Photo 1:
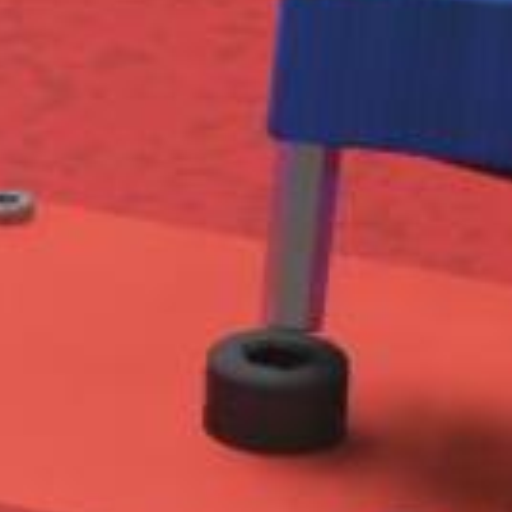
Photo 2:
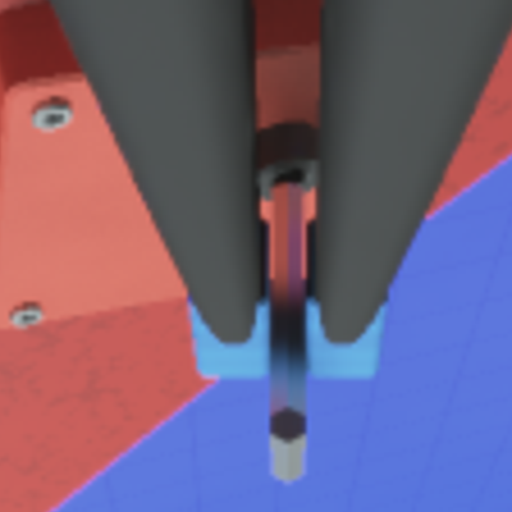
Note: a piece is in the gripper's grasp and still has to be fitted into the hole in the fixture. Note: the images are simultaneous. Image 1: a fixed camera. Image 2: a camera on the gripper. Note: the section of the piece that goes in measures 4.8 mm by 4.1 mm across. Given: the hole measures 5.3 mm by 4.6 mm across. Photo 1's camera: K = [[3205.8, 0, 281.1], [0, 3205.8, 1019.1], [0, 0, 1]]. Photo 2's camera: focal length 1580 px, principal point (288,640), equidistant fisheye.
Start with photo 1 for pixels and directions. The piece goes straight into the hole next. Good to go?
No. Tilt the piece's rear end 2.3° to the left and 16.0° nearer to the camera, pivoting on its tip. Roll it 12.1° clockwise, as seen from its rear end. Shift the piece 0.7 mm to the left and 0.8 mm nearer to the camera. Then push it straight in.
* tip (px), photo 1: (290,329)
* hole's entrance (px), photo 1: (278,354)
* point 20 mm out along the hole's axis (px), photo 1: (295,85)
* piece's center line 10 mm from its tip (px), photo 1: (304,189)
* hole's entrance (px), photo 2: (291,180)
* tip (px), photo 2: (288,190)
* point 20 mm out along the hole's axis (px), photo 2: (336,315)
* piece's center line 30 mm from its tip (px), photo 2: (288,406)
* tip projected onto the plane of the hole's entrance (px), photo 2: (284,180)
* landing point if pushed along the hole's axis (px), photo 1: (288,350)
